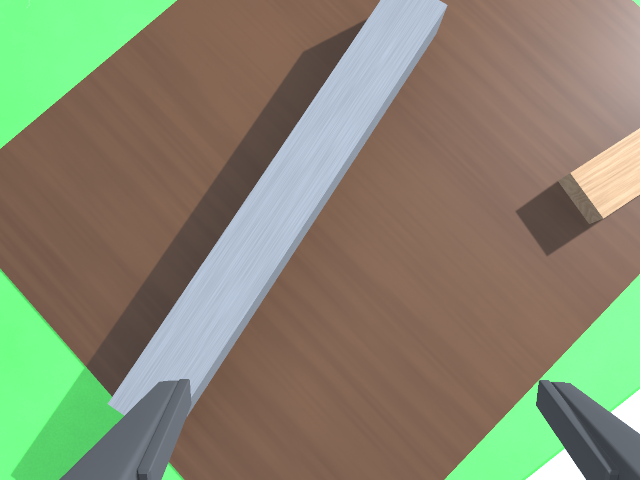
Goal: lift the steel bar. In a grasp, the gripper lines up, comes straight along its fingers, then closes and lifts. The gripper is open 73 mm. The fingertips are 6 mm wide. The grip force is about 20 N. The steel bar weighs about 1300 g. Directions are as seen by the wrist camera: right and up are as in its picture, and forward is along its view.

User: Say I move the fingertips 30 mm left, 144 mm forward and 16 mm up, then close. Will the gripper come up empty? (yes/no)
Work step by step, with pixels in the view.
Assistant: Open fingertips: (197, 273) and (353, 274)
Their height above the table: 9 mm
Way in: a finger hits the steel bar at (187, 294).
Answer: yes

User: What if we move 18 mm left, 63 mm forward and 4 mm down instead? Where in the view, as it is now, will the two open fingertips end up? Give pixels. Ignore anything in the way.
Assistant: (179, 352) and (405, 353)
